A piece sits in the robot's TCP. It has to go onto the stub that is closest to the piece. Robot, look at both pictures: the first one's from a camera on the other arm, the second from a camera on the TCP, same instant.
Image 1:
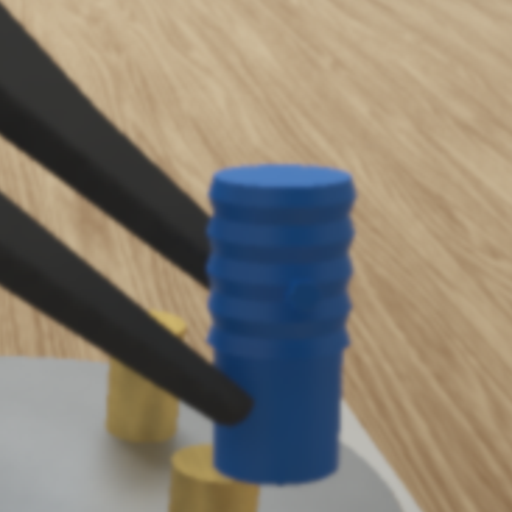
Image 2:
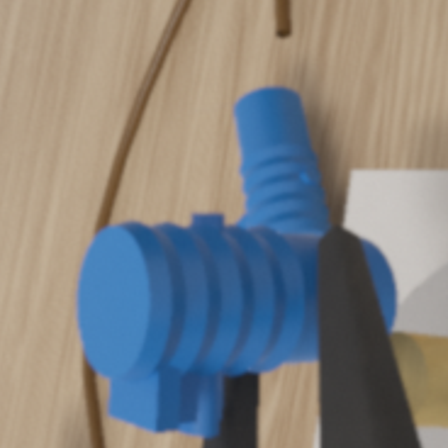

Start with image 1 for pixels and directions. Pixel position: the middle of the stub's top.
(217, 462)
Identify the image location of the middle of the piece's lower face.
(275, 465)
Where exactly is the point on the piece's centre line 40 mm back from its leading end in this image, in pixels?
(281, 209)
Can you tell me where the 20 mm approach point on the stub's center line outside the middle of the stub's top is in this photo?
(228, 348)
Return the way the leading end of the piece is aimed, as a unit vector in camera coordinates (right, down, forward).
[0.00, 0.92, 0.38]
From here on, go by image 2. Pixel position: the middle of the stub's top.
(394, 377)
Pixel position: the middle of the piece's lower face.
(355, 296)
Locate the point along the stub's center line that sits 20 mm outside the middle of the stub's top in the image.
(295, 370)
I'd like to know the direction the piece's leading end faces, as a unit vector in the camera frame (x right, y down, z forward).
[0.79, 0.08, 0.61]
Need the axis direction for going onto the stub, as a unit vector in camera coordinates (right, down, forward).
[0.81, 0.19, 0.55]
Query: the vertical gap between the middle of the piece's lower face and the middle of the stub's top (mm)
4.9 mm
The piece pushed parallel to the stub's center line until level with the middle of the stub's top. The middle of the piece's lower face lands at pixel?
(377, 299)
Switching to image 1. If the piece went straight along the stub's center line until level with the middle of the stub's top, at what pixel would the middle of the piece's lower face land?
(272, 493)
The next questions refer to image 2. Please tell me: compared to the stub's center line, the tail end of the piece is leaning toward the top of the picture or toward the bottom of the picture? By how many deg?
Down, 7°
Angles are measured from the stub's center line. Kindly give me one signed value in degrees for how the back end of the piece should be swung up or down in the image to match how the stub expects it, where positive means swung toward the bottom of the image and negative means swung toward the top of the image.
-7°
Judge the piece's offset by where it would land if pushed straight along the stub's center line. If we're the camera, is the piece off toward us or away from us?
away from us
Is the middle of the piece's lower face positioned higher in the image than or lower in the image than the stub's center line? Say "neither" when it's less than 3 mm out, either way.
Higher
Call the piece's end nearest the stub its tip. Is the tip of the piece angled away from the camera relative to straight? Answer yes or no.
yes
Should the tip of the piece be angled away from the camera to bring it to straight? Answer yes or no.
no
